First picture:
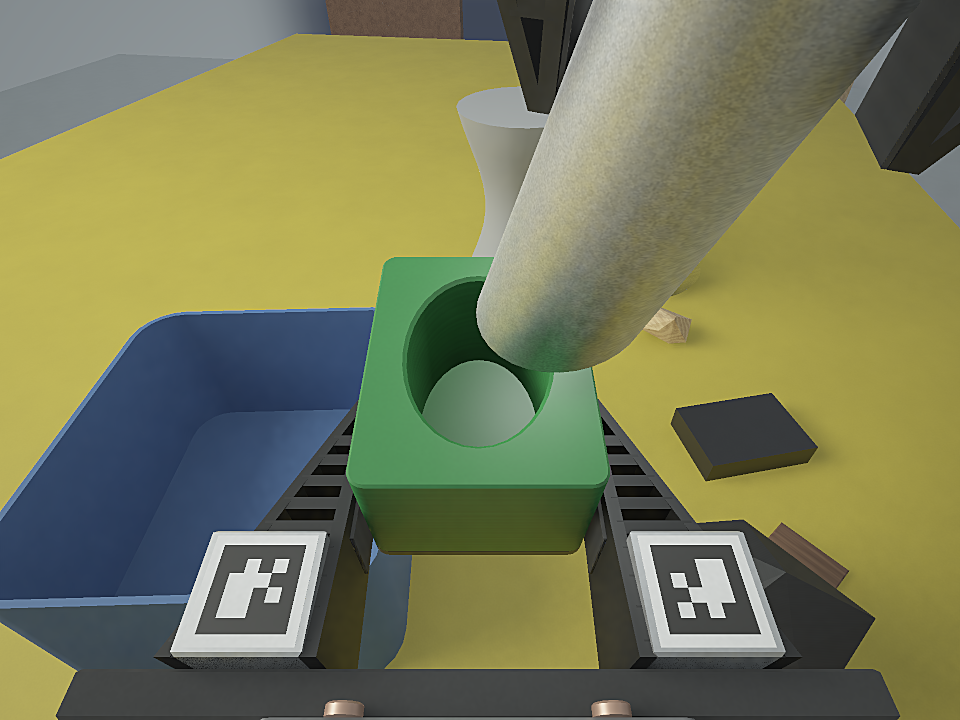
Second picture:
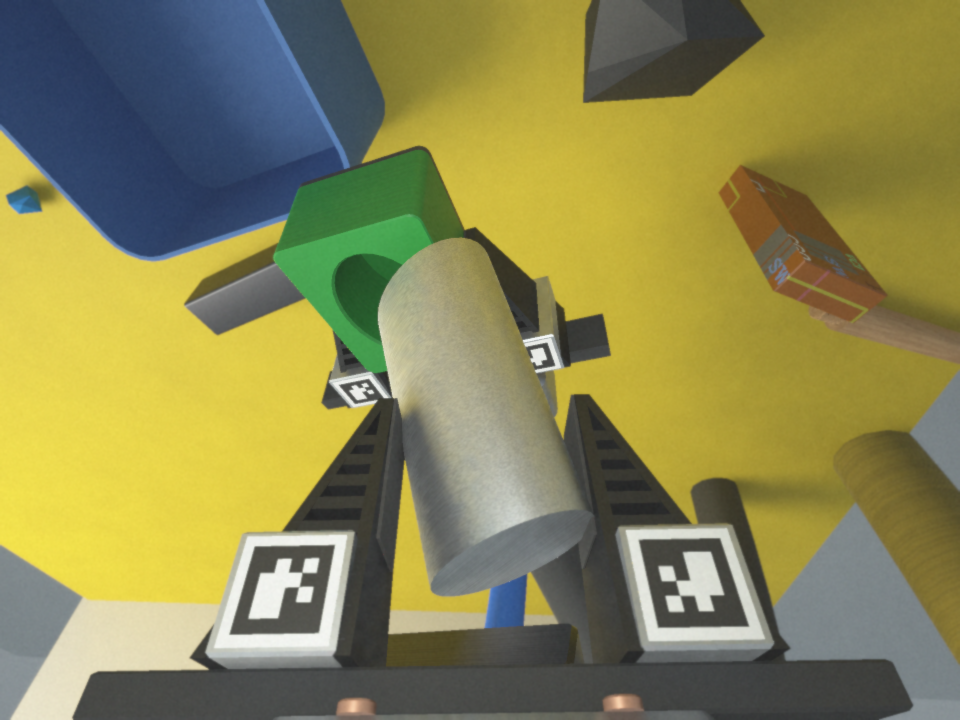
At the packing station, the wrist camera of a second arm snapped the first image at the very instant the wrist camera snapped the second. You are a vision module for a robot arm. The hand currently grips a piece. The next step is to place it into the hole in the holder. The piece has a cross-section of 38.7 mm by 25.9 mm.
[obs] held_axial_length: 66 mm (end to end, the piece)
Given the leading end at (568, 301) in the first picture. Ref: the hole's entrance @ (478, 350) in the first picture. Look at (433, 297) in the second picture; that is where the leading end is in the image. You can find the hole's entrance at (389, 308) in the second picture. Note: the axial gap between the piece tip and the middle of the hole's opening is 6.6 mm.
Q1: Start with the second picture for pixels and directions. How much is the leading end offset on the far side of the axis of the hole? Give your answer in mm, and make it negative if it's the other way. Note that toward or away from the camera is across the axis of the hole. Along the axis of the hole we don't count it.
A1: -13.1
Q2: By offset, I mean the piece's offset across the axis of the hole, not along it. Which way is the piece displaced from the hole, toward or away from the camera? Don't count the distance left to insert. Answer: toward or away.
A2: toward
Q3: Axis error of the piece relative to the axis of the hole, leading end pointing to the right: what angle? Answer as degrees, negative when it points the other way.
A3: -15
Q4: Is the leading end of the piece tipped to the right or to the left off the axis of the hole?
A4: Left
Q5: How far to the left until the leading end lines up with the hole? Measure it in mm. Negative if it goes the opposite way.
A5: 11.1
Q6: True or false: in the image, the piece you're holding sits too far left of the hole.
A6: False
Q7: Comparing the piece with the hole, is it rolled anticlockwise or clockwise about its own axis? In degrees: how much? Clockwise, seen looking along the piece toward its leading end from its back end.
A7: Clockwise, 49°
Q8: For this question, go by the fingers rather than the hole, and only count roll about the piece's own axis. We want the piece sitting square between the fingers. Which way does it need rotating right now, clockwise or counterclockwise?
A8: It needs rotating counterclockwise, by 32°.
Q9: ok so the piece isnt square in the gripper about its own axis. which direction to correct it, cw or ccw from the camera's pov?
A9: ccw
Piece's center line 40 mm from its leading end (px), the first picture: (699, 86)
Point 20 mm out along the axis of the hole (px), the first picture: (478, 265)
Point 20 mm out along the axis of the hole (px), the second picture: (380, 365)
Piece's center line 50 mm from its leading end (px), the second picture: (485, 475)
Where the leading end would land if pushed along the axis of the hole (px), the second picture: (435, 279)
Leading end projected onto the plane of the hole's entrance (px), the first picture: (563, 326)
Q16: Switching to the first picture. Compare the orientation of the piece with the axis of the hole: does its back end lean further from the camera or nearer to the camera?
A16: Nearer
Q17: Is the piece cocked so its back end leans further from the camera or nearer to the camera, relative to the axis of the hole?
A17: Nearer
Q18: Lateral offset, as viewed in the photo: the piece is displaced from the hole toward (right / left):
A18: Right
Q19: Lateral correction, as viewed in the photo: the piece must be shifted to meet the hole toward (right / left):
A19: Left
